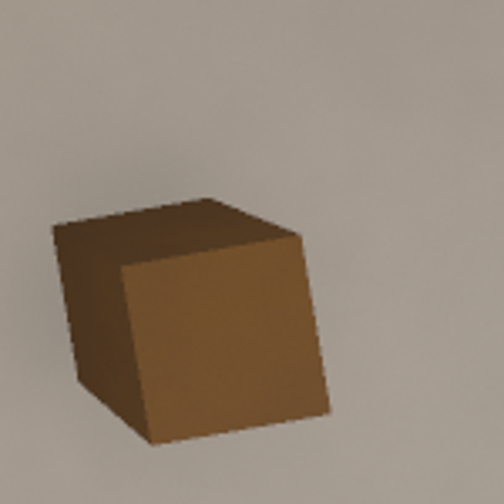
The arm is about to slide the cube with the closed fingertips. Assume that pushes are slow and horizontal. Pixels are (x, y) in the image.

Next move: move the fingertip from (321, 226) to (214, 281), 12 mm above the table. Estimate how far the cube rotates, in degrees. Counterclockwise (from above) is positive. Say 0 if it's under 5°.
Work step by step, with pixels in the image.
In the image, it goes mostly left.
The center of mass is at (182, 313). Projected to the push's height, it's at (168, 305).
The push's line passes through the center of mass.
Pushing left, through the center of mass, slides it with almost no turn.
Answer: 0
